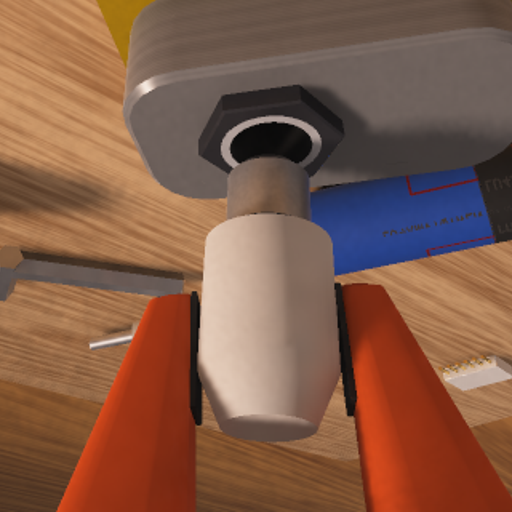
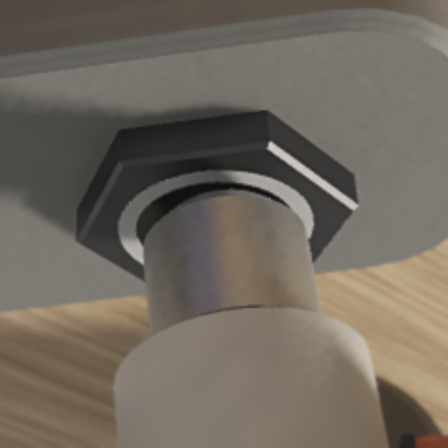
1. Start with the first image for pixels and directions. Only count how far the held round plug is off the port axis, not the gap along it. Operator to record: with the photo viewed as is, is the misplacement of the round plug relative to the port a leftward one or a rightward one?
Leftward
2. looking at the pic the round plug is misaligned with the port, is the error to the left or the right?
to the left
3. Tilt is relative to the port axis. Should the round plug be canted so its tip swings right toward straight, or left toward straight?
Left
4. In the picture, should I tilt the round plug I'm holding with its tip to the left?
Yes
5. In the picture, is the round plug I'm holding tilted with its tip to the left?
No
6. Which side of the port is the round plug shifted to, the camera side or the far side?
The far side, 3.7 mm.
